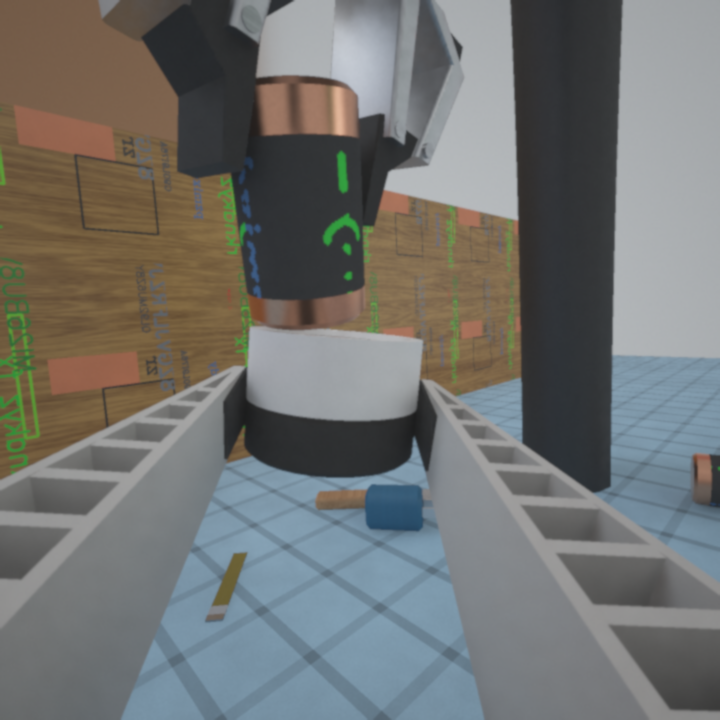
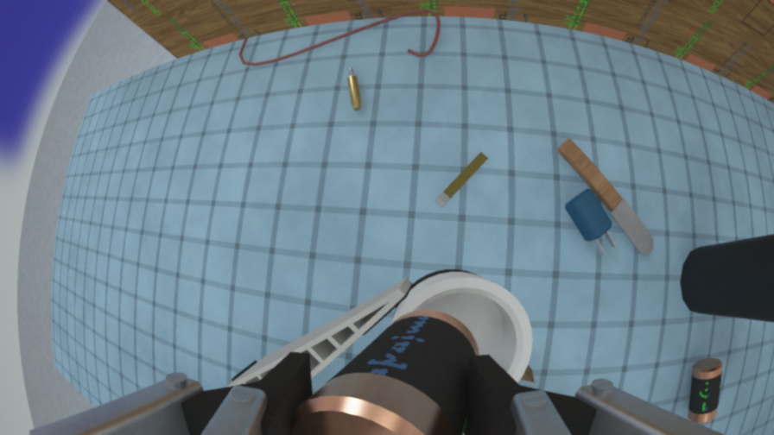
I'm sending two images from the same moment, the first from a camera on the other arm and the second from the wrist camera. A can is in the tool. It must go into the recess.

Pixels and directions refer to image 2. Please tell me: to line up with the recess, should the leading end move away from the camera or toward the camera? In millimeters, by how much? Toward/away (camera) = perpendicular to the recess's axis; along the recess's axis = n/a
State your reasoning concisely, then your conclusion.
Image 2: leading end at (430, 354), recess at (461, 351)
Image 1: leading end at (309, 315), recess at (337, 333)
Let g be the gap along the axis, d the offset away from image 2's camera, and s the offset to the right in image 2
s ≈ -11.1 mm
In image 2 it looks -3.6 mm out along the axis: 0.37 g + 0.92 d + 0.12 s = -3.6
In image 1 it looks 4.8 mm out along the axis: 1.0 g - 0.02 d + 0.04 s = 4.8
Solving: g = 5.2 mm, d = -4.5 mm
Final answer: 4.5 mm away
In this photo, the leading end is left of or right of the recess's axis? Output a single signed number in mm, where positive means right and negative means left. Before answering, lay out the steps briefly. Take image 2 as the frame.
Leading end at (430, 354), recess at (461, 351)
Gap along the axis ≈ 5.2 mm
Pushed straight in, it lands at (429, 349)
Its miss has a component of 30.6 px left
Scale that way ≈ 2.77 px/mm
Offset = 30.6 / 2.77 = 11.0 mm
Final answer: -11.0
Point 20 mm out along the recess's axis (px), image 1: (342, 270)
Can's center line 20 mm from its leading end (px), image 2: (414, 382)
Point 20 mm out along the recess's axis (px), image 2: (471, 372)
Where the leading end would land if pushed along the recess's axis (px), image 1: (307, 332)
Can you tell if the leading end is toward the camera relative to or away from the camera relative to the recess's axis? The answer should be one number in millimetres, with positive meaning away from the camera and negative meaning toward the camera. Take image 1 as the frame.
-7.5
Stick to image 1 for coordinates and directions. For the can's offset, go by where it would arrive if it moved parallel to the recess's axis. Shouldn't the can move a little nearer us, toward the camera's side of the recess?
No
